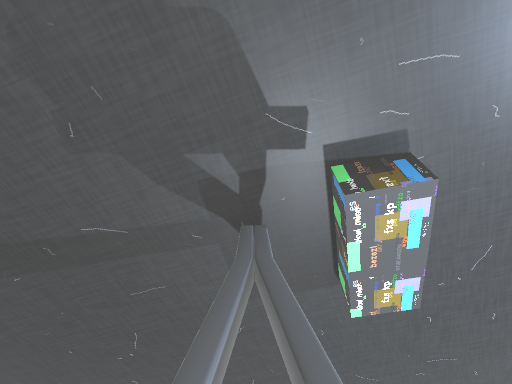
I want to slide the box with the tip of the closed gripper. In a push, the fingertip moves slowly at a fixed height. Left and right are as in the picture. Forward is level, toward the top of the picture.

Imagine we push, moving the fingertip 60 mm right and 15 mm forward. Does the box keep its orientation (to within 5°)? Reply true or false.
false

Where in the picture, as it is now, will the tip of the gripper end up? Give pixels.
[369, 213]

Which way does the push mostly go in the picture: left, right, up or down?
right

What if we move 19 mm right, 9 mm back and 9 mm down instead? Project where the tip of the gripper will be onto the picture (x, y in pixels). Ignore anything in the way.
[286, 238]

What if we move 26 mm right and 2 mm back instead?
[302, 239]

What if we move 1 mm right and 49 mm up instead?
[257, 318]

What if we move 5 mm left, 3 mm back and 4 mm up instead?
[245, 247]
